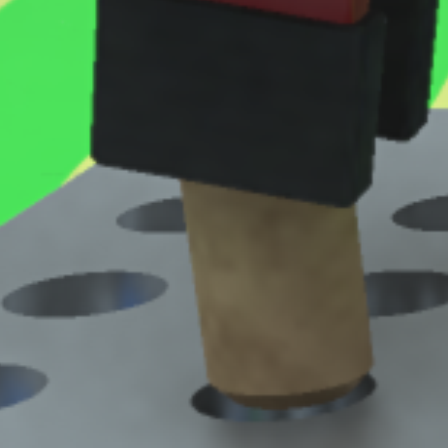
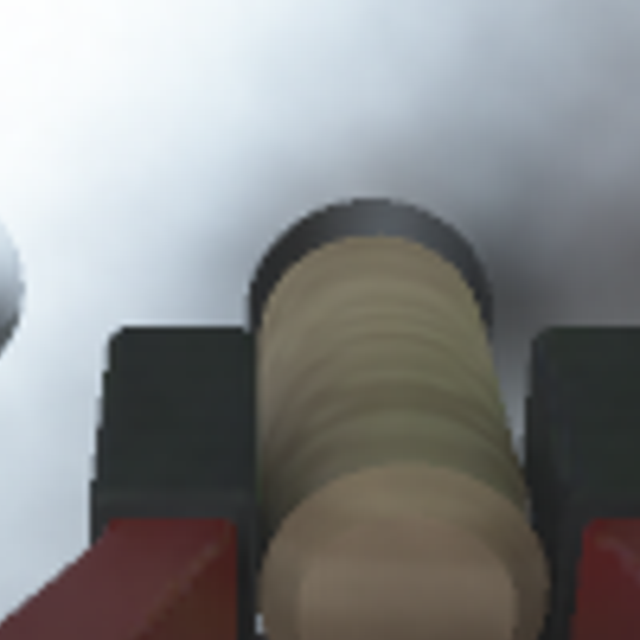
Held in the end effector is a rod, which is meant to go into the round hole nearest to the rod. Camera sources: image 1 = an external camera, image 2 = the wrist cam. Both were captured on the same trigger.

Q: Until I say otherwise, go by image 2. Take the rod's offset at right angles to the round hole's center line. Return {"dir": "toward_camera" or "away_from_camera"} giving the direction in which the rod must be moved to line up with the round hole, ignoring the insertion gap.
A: {"dir": "toward_camera"}
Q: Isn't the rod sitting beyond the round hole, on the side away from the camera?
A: Yes
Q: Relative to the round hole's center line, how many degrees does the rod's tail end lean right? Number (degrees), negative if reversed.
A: 0
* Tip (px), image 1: (293, 390)
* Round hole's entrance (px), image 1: (283, 392)
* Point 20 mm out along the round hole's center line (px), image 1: (256, 181)
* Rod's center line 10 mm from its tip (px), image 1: (280, 286)
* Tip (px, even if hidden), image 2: (369, 328)
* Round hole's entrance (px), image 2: (369, 315)
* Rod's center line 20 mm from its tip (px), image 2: (385, 452)
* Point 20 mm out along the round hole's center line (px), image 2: (384, 437)
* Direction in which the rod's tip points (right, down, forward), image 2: [0.00, -0.37, 0.93]
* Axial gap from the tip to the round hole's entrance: 0.2 mm
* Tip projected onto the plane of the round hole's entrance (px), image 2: (369, 327)
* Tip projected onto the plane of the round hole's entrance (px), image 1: (293, 391)
